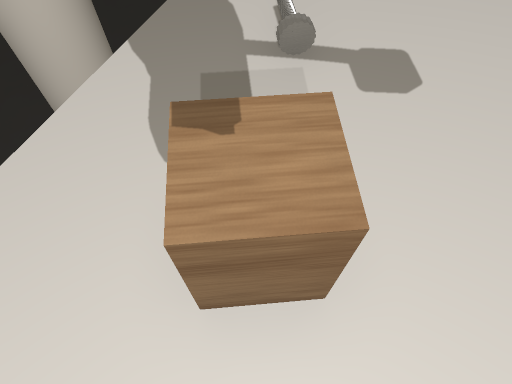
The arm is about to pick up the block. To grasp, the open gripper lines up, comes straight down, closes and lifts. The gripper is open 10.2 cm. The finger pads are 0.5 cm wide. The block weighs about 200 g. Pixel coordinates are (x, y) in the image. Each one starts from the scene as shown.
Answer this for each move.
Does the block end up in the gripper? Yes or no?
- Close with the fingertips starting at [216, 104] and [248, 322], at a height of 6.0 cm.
Yes
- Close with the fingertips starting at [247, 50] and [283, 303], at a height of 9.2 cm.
No
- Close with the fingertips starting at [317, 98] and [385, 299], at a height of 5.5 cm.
No
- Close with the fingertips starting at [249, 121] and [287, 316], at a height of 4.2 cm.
Yes
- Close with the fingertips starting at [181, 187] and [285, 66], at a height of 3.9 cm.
No
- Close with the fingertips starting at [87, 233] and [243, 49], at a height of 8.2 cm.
No
